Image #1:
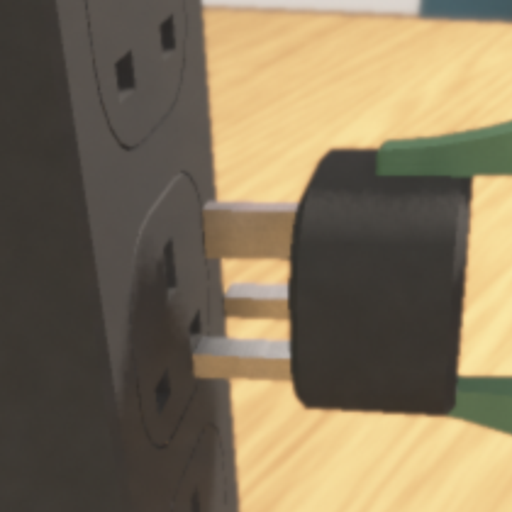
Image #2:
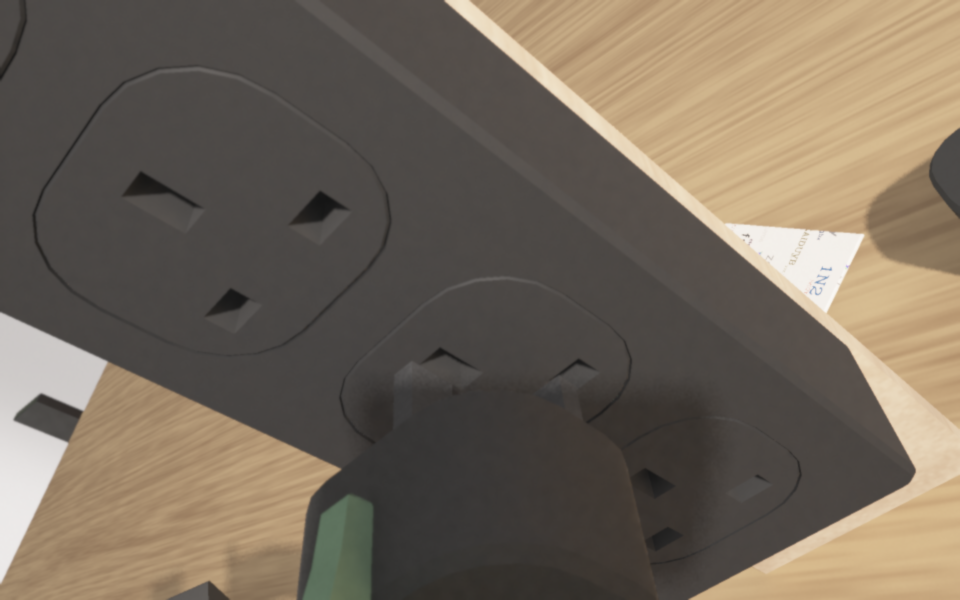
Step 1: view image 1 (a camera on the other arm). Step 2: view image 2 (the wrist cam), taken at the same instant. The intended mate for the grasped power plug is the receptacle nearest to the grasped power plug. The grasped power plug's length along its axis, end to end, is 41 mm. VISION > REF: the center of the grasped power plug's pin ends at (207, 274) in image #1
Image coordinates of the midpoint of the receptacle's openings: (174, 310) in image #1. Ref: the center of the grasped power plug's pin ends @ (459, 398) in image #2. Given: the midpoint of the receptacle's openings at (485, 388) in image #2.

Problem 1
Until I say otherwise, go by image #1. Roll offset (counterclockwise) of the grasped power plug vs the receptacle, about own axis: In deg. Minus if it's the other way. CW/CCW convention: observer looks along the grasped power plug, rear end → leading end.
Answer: -2
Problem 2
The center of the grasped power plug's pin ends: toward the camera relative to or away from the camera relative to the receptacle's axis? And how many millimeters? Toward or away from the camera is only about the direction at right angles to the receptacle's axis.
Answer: Toward, 2.4 mm
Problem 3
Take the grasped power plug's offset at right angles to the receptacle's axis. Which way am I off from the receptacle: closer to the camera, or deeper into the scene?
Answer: Closer to the camera.
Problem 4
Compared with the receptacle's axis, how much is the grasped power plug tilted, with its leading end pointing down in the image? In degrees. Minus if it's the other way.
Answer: 0
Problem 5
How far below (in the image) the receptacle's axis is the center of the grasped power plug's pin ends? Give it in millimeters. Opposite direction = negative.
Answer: -6.0
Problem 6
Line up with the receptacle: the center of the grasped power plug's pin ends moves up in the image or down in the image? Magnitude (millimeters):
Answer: Down, 6.0 mm
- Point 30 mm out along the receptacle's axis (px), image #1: (352, 316)
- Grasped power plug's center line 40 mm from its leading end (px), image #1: (458, 280)
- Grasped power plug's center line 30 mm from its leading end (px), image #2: (469, 574)
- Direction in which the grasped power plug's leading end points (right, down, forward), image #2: [-0.06, -0.66, 0.75]
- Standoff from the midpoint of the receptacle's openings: 6.1 mm
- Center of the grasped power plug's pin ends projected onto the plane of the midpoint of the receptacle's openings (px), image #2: (457, 370)
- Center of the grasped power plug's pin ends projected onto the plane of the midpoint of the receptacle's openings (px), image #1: (171, 273)
